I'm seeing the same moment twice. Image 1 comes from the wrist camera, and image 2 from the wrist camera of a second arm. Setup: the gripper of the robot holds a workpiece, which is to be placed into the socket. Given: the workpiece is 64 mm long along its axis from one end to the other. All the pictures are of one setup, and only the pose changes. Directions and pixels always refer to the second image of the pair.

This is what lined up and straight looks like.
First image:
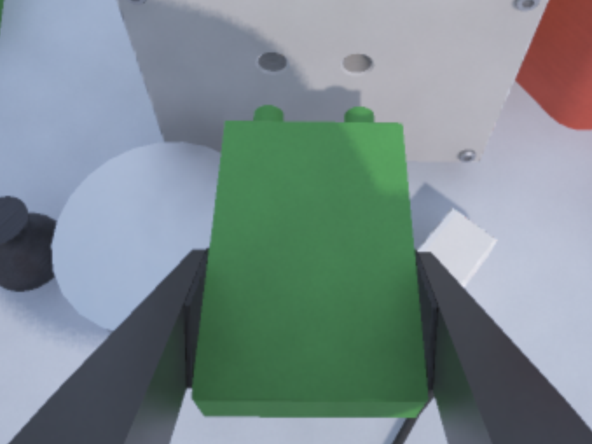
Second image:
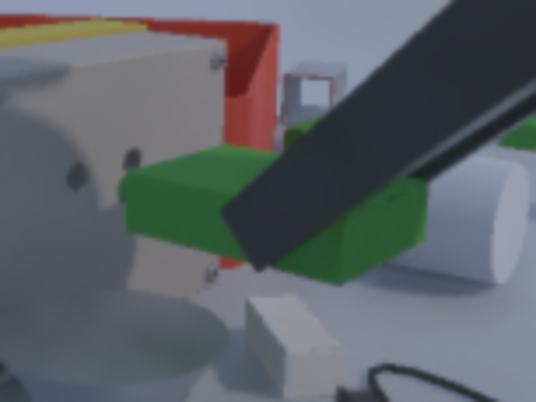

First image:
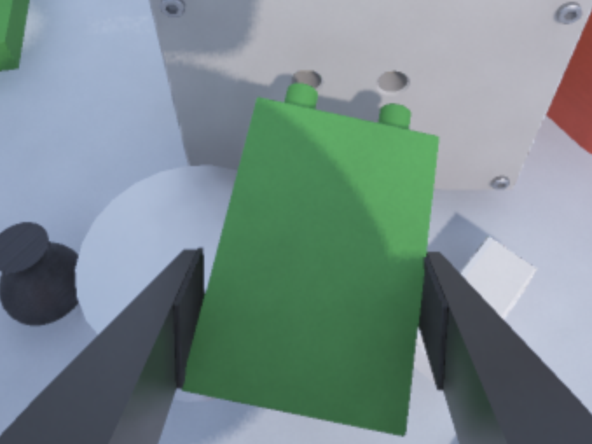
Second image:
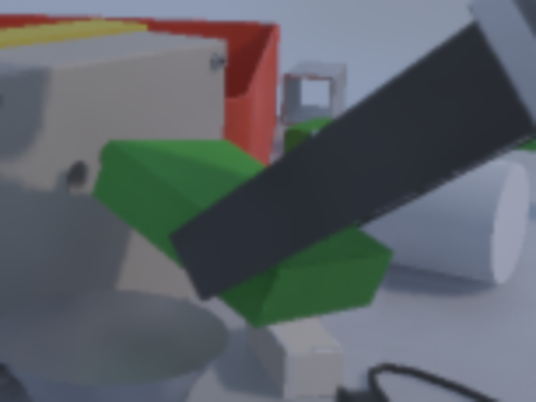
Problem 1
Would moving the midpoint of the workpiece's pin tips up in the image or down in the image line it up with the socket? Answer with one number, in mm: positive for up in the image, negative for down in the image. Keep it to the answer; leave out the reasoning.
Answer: -6.4
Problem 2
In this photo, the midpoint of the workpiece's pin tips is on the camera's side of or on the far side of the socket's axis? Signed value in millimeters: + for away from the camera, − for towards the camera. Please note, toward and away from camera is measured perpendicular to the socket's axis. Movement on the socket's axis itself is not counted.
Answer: -2.8
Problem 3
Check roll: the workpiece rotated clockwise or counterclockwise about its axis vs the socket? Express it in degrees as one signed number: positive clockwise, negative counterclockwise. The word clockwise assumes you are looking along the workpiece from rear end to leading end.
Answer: 6
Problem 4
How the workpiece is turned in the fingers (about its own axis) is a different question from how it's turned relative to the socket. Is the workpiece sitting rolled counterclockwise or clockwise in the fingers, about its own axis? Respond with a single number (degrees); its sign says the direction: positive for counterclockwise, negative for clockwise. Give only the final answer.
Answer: -5
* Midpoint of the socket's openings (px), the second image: (106, 170)
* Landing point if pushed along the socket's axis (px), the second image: (105, 144)
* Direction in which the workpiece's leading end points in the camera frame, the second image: [-0.63, -0.44, 0.64]
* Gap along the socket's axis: 12.2 mm

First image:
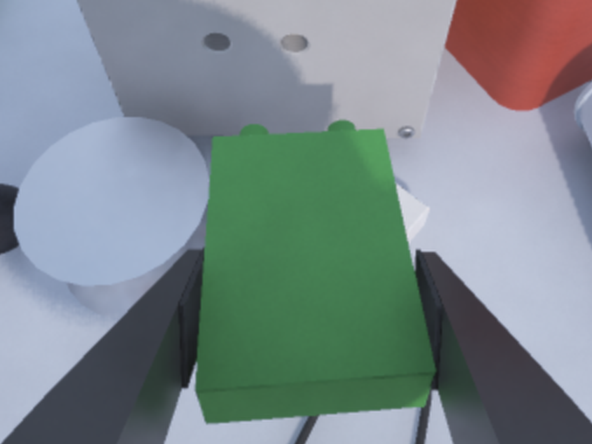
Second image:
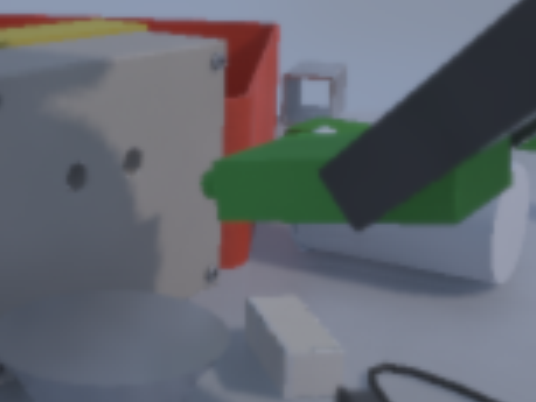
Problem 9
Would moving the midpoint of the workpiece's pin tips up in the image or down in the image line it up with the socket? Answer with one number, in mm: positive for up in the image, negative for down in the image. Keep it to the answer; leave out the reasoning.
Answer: -5.0
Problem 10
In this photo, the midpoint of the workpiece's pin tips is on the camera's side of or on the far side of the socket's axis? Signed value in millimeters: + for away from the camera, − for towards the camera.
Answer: 11.6
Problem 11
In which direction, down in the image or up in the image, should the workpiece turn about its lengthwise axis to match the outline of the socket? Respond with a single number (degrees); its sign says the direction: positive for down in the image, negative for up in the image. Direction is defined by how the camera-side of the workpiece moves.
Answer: 0
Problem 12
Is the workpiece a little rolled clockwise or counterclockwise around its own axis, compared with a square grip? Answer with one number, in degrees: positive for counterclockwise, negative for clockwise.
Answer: 0
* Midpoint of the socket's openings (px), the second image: (106, 170)
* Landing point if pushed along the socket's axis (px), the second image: (138, 157)
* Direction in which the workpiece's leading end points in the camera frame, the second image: [-0.83, 0.03, 0.56]
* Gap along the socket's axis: 29.7 mm

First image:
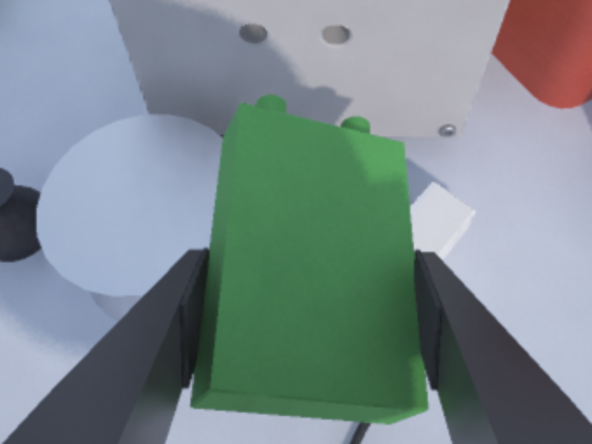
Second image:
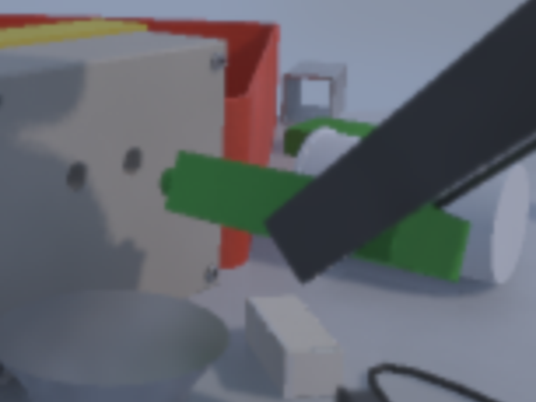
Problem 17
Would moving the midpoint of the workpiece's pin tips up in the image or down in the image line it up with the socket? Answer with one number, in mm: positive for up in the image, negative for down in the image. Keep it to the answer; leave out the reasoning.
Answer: 0.1
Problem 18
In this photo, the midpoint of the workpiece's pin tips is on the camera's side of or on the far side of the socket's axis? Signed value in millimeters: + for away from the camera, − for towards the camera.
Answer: 5.7
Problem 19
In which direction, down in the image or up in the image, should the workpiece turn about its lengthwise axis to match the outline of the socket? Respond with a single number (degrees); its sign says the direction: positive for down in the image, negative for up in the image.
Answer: 21
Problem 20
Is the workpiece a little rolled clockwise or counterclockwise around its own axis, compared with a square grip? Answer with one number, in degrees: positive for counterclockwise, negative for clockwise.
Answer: -21
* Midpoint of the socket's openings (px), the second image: (106, 170)
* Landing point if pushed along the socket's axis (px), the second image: (120, 173)
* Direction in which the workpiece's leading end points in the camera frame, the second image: [-0.79, -0.15, 0.59]
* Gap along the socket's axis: 23.2 mm

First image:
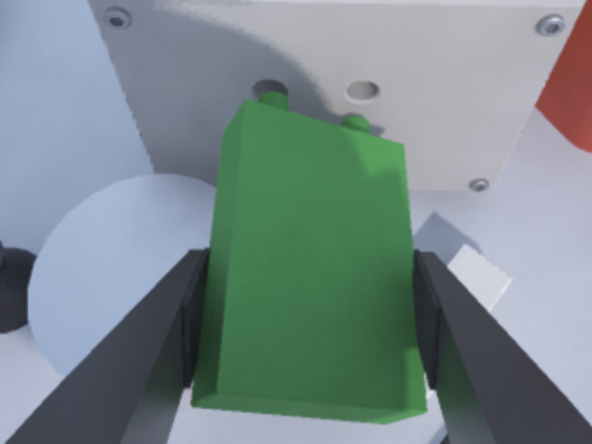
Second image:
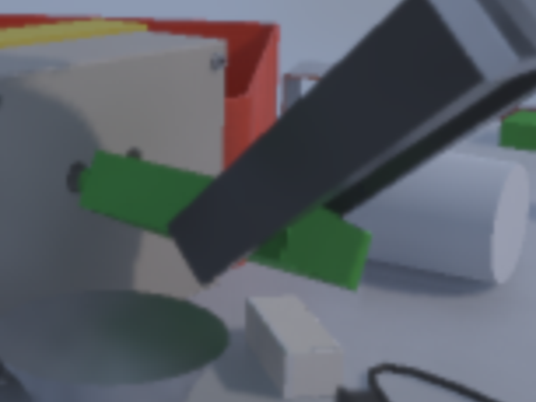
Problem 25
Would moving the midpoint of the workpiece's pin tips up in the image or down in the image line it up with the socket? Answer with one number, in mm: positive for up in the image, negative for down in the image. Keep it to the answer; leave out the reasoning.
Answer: 4.9
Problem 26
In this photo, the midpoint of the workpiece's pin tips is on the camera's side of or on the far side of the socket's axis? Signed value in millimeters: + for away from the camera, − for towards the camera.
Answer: 1.6
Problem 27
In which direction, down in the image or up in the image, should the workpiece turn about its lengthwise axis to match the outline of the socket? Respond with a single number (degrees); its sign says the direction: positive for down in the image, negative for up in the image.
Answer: 25
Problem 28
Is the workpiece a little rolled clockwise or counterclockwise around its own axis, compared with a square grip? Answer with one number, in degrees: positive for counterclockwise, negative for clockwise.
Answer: -25
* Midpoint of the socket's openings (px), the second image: (106, 170)
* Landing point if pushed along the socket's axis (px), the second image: (106, 189)
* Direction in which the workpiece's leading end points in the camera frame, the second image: [-0.79, -0.17, 0.59]
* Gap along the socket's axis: 1.6 mm

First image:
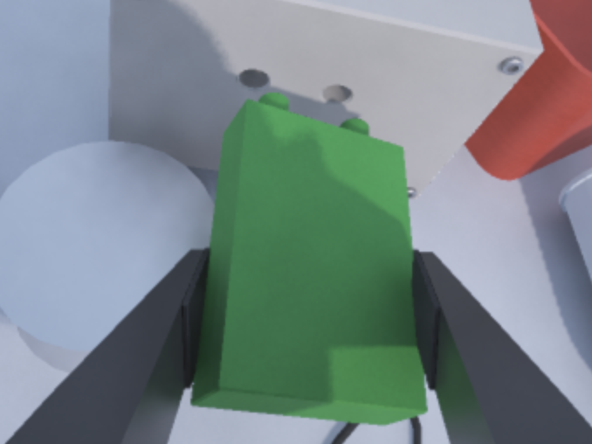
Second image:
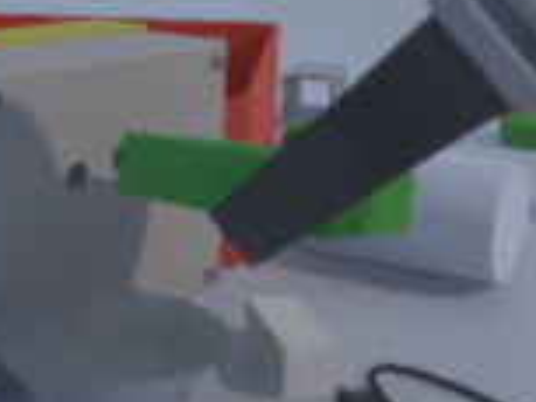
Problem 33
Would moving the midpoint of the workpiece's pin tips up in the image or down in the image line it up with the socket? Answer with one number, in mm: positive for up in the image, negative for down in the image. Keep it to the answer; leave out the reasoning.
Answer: -5.0
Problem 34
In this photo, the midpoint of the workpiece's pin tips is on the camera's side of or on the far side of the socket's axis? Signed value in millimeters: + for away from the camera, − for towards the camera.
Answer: 2.7
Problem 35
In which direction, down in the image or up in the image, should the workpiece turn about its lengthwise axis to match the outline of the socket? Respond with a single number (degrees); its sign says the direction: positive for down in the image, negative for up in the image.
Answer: 12
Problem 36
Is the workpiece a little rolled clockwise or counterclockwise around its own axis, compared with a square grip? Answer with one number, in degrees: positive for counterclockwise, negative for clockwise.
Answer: -27
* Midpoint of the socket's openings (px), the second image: (106, 170)
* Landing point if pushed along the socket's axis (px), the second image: (117, 152)
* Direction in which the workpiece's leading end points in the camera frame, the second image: [-0.79, -0.15, 0.59]
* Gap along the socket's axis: 9.7 mm
